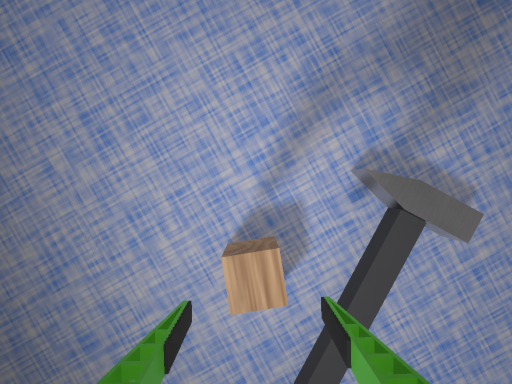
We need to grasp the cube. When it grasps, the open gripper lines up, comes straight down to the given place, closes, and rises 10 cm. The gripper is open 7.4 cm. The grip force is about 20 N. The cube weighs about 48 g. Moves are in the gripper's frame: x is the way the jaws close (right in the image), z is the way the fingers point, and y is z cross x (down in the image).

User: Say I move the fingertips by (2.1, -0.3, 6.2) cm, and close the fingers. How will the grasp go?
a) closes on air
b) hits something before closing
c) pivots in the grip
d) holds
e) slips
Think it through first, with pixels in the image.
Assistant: Open fingertips: (236, 267) and (325, 265)
Their height above the table: 1.9 cm
Way in: a finger hits the cube at (234, 286).
Answer: b

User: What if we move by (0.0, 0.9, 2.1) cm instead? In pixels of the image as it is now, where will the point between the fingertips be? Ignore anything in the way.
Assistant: (256, 306)

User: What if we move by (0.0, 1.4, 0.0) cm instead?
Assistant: (257, 333)

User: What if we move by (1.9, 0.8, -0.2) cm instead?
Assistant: (290, 324)

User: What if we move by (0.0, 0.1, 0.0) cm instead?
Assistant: (256, 311)

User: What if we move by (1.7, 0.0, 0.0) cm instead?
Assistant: (286, 308)

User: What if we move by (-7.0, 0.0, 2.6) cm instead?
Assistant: (153, 292)

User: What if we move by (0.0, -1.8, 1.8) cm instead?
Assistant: (255, 267)

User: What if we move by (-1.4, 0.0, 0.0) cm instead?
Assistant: (232, 309)
